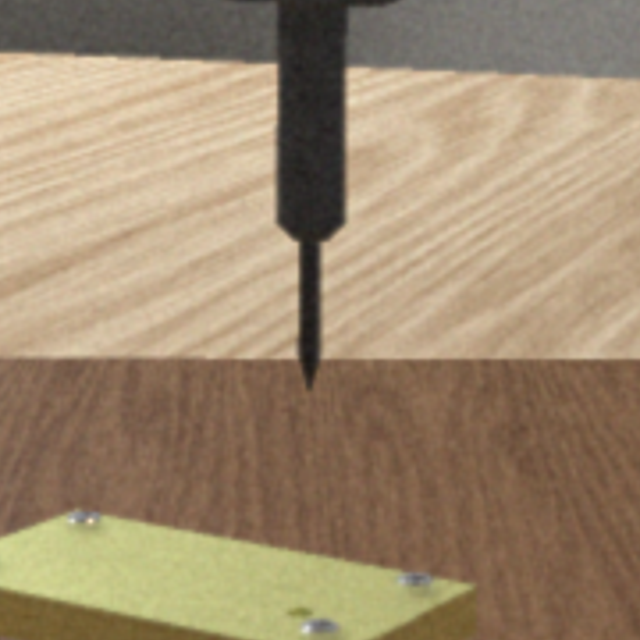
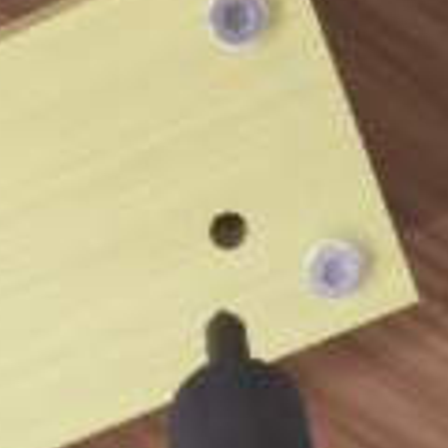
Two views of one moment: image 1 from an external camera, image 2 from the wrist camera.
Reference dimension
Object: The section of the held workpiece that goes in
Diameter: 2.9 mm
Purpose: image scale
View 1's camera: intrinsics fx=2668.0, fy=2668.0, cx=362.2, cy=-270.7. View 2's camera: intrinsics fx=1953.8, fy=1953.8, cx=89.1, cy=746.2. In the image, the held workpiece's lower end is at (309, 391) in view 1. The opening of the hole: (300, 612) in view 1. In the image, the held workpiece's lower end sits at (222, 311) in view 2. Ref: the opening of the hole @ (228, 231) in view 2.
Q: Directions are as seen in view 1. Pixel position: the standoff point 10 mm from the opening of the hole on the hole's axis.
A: (300, 528)
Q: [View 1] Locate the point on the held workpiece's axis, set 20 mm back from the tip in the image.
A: (310, 224)
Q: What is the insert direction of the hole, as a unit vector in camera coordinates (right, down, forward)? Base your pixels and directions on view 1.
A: [-0.01, 1.00, -0.02]
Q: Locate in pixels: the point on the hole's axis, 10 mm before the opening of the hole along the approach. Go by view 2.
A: (234, 270)
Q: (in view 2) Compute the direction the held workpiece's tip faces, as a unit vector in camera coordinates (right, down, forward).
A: [0.02, -0.53, 0.85]
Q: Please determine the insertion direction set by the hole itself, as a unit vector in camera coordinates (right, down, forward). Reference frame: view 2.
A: [0.02, -0.53, 0.85]
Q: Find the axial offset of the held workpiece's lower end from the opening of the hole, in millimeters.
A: 25.7
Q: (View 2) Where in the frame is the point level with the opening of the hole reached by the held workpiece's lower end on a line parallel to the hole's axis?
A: (209, 204)
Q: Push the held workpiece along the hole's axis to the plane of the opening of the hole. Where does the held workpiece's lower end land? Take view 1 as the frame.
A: (307, 606)
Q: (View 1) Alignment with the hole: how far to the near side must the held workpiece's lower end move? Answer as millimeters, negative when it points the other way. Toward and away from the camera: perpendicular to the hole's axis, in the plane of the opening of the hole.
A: 2.6
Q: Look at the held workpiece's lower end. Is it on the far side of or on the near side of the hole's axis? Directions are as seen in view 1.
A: far side
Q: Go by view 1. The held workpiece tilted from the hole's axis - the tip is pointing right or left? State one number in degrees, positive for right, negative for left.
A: 0
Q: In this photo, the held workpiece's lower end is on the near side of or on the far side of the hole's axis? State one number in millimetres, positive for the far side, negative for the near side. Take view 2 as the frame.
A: -2.4
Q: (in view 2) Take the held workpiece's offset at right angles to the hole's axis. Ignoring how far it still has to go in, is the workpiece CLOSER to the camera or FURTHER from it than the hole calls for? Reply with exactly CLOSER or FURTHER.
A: CLOSER
